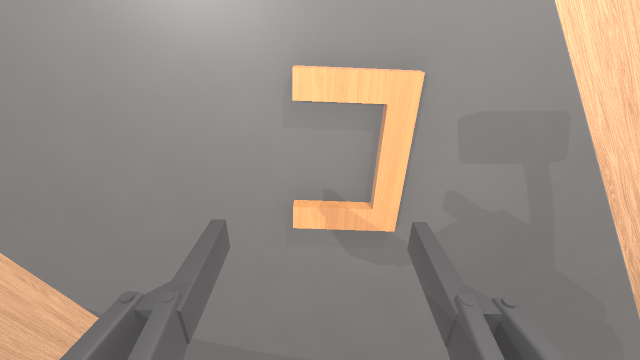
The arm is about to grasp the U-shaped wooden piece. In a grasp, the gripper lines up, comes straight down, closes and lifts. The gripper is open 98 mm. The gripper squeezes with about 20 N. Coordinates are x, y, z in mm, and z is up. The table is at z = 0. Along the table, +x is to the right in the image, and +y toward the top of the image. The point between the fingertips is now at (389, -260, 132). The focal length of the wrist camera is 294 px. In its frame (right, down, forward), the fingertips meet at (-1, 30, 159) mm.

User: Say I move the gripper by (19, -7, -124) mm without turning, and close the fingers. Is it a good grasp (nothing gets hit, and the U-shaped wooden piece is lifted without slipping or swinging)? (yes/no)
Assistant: no
